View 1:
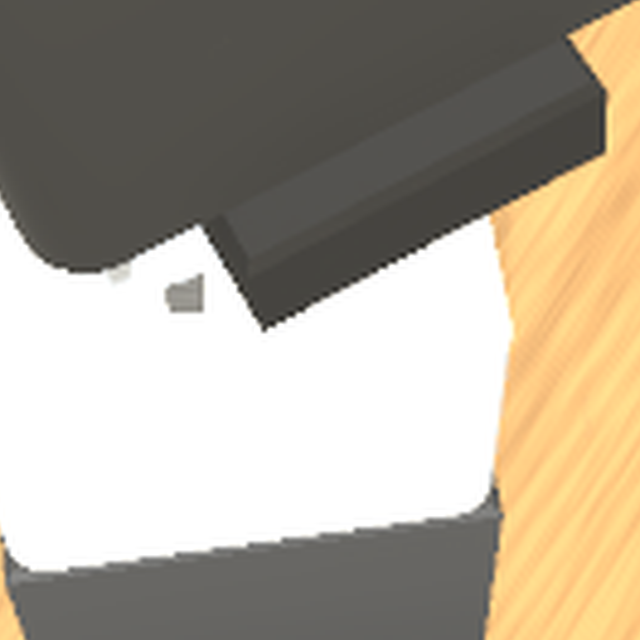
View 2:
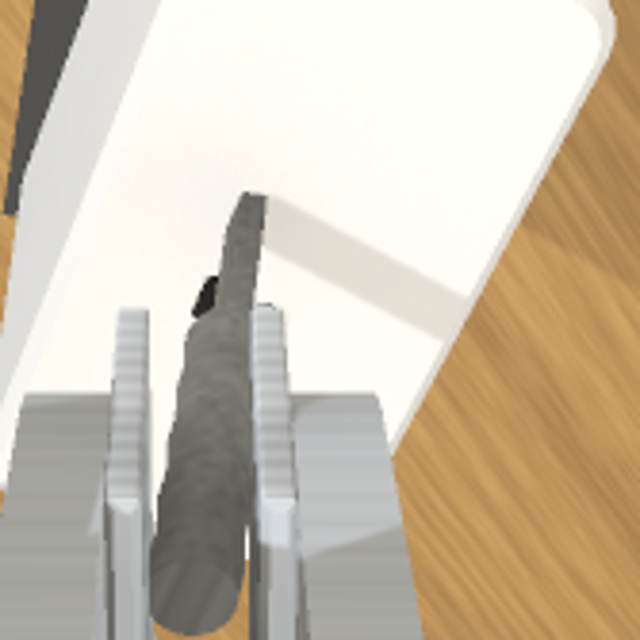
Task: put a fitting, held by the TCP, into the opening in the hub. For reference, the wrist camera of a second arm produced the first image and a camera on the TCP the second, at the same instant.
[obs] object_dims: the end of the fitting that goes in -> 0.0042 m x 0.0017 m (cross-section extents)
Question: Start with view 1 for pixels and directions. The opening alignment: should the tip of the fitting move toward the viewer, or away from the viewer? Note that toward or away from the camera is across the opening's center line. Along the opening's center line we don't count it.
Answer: Away
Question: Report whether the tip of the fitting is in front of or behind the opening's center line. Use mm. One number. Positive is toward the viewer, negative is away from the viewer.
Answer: 1
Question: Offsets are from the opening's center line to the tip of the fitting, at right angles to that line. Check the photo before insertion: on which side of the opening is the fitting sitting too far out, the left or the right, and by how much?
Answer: The left, 8 mm
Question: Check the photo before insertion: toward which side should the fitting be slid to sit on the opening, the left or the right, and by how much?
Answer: The right, 8 mm
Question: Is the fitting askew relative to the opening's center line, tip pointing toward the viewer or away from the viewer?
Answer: Away
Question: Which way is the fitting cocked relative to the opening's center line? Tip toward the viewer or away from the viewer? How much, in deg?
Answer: 6 degrees away
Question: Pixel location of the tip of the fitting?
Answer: [186, 306]
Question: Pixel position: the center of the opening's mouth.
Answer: [264, 294]
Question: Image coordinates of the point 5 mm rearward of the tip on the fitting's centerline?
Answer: [183, 285]
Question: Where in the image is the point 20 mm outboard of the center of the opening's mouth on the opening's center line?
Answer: [256, 181]
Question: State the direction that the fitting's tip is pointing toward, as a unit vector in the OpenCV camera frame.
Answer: [-0.05, 0.34, 0.94]
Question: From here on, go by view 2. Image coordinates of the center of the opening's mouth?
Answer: [212, 299]
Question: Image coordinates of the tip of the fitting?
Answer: [245, 214]
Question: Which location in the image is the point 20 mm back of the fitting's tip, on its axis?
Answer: [217, 413]
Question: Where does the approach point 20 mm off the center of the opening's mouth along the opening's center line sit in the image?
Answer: [214, 513]
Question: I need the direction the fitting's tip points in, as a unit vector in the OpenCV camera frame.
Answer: [0.11, -0.46, 0.88]
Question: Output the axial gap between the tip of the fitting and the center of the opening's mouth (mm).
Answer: 0
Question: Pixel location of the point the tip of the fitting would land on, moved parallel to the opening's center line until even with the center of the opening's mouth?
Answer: [245, 211]
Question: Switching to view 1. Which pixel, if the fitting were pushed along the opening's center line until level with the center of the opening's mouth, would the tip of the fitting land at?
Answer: [186, 307]
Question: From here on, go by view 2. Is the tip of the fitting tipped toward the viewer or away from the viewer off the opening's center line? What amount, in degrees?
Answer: 2 degrees away
